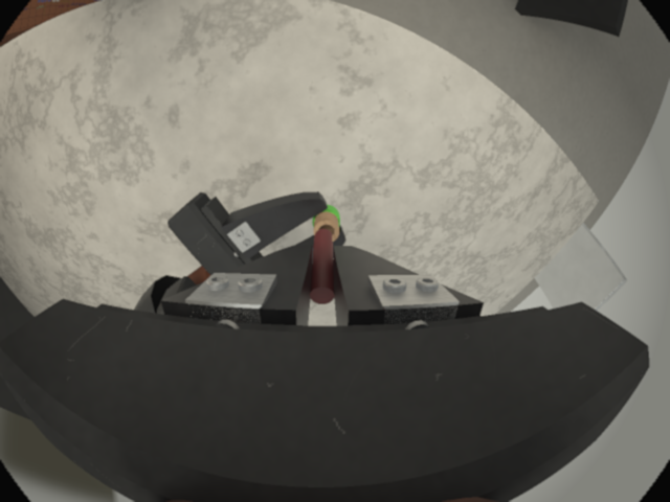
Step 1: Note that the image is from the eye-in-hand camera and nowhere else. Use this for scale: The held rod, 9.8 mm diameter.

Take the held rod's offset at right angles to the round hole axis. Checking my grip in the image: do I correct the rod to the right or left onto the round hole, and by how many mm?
Right, 1.8 mm

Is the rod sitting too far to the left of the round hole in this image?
Yes

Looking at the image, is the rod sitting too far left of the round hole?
Yes

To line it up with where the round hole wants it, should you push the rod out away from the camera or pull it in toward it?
Push out

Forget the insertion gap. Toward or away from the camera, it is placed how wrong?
Too much toward the camera
